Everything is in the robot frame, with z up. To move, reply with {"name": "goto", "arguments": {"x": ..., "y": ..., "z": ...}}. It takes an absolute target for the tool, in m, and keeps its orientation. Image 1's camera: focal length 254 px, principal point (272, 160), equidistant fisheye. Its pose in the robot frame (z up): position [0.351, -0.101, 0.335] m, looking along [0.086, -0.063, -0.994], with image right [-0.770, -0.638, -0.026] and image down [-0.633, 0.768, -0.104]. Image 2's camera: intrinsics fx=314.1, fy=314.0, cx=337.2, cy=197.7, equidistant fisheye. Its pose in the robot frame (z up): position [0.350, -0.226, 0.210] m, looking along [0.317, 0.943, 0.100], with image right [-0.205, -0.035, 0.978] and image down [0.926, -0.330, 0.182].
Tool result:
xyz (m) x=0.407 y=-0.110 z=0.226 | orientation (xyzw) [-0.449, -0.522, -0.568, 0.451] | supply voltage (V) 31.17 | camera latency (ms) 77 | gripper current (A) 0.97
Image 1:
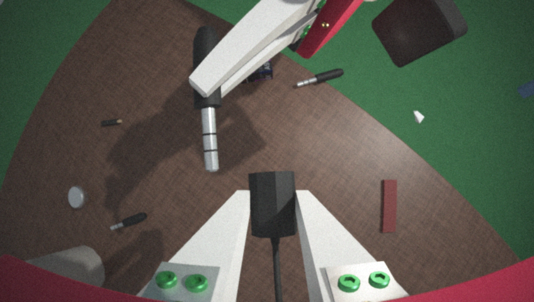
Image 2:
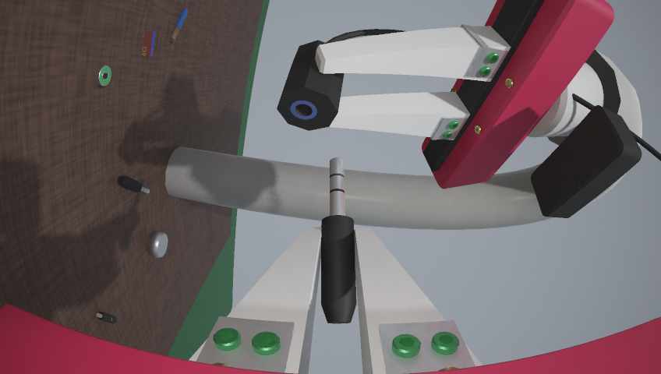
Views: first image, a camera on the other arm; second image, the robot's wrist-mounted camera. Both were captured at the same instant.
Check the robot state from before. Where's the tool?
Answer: x=0.407 y=-0.110 z=0.226

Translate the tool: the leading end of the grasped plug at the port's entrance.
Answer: {"name": "goto", "arguments": {"x": 0.387, "y": -0.127, "z": 0.208}}

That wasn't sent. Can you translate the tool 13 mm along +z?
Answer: {"name": "goto", "arguments": {"x": 0.407, "y": -0.110, "z": 0.239}}
